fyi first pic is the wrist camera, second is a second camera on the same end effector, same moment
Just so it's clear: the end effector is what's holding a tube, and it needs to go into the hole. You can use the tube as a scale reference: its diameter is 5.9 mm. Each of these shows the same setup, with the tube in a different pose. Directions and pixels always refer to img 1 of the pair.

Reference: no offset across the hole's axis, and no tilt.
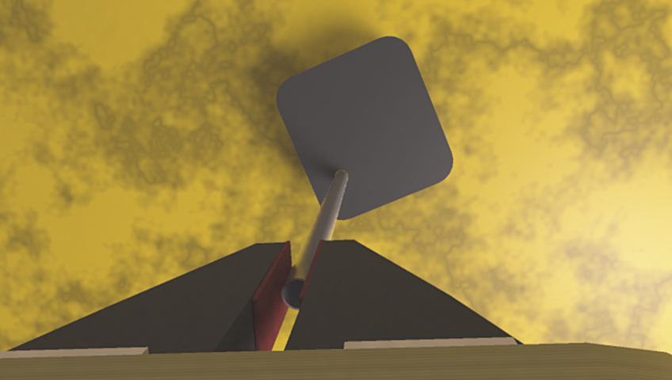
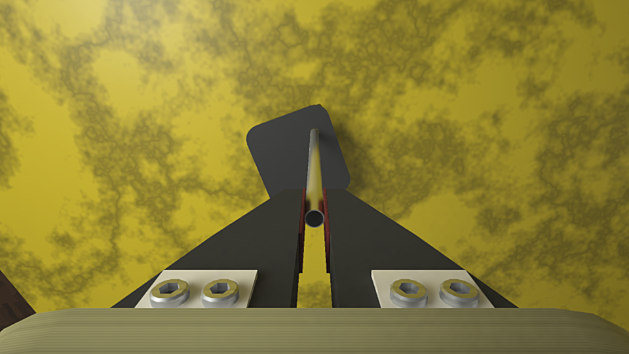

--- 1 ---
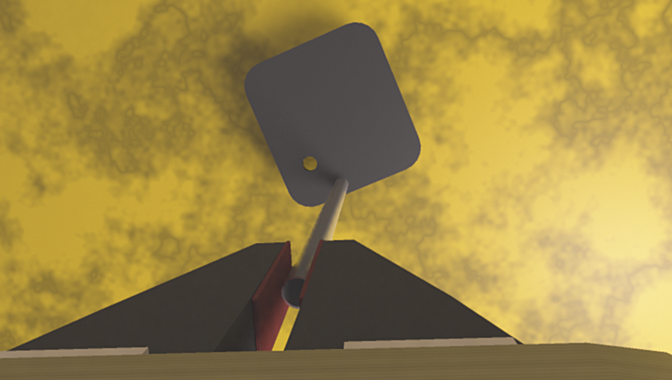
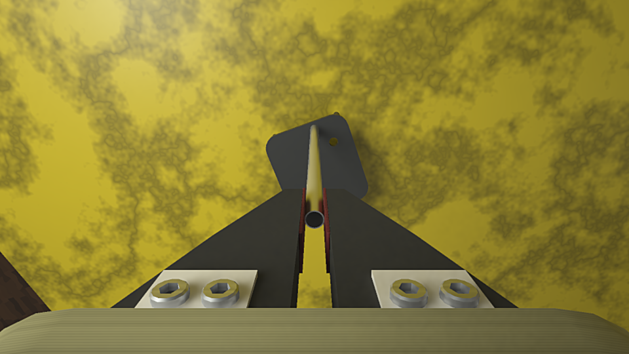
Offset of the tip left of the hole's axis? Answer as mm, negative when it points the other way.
-15

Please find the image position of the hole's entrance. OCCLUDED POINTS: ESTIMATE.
(309, 163)

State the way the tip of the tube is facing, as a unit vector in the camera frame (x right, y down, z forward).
[0.06, -0.13, 0.99]

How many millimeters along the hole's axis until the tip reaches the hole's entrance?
Unclear at this size: roughly 0 to 11 mm. A closer look would help.

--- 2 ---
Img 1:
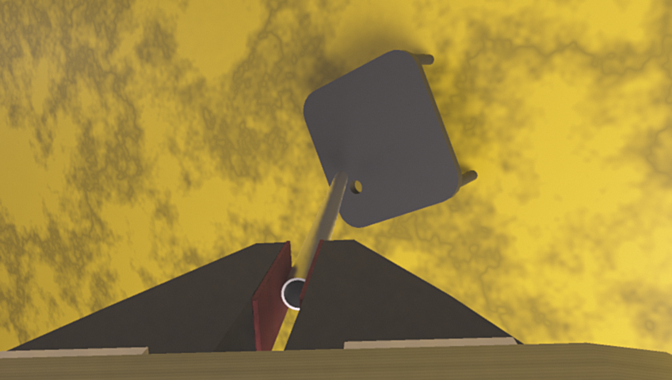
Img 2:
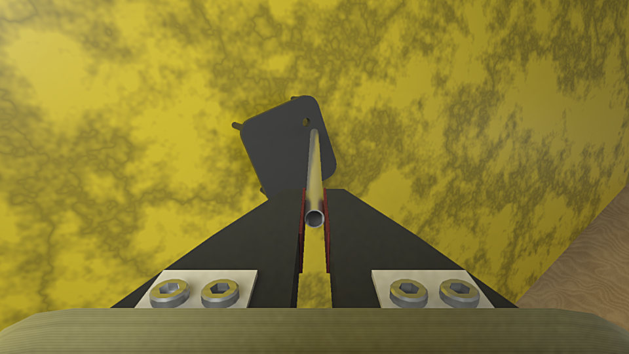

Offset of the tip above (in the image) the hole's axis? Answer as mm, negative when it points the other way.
6

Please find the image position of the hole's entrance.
(355, 187)

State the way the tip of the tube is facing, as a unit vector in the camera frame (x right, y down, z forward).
[0.06, -0.16, 0.99]

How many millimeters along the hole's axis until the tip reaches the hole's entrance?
11 mm

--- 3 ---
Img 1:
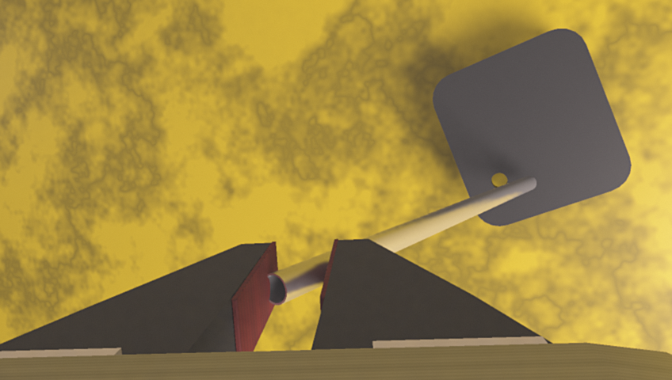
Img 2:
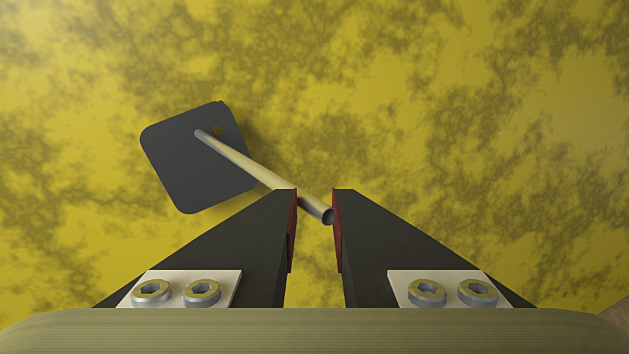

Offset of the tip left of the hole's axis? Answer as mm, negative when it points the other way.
-12

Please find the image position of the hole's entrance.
(499, 180)

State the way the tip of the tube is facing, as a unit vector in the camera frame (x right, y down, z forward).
[0.58, -0.13, 0.80]

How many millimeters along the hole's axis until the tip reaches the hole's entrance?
Unclear at this size: roughly 0 to 19 mm. A closer look would help.

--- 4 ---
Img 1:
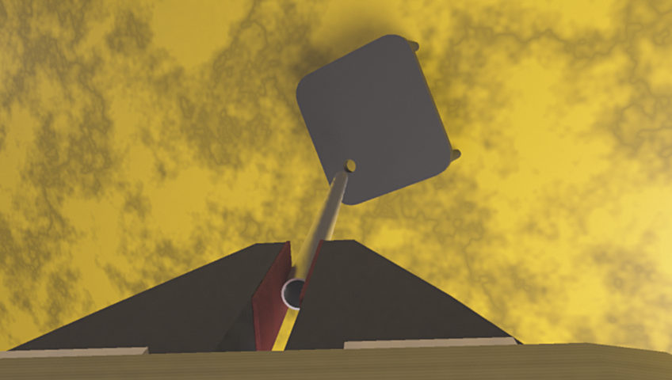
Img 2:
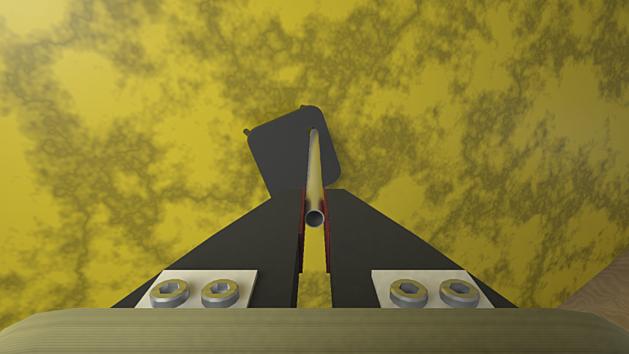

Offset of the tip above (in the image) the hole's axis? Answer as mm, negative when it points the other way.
-4

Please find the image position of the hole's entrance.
(349, 166)

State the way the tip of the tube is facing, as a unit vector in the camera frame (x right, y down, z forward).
[0.06, -0.16, 0.99]

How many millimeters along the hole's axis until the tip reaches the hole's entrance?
23 mm

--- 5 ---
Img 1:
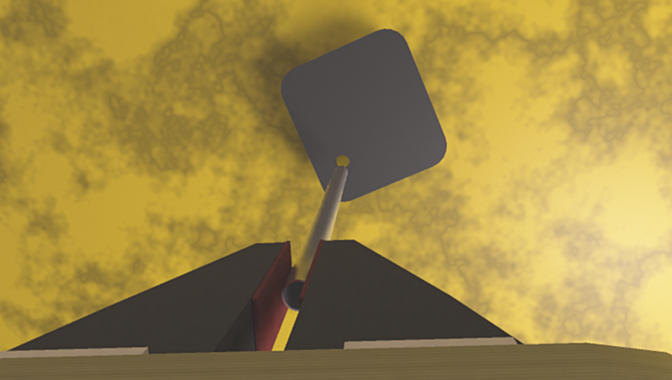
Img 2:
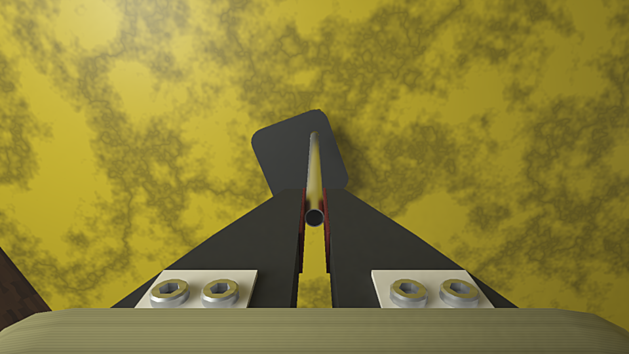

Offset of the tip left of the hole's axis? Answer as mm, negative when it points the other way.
0

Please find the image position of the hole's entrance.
(342, 161)

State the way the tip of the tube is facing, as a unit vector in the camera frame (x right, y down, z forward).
[0.06, -0.17, 0.98]

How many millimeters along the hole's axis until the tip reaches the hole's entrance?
Unclear at this size: roughly 2 to 30 mm. A closer look would help.
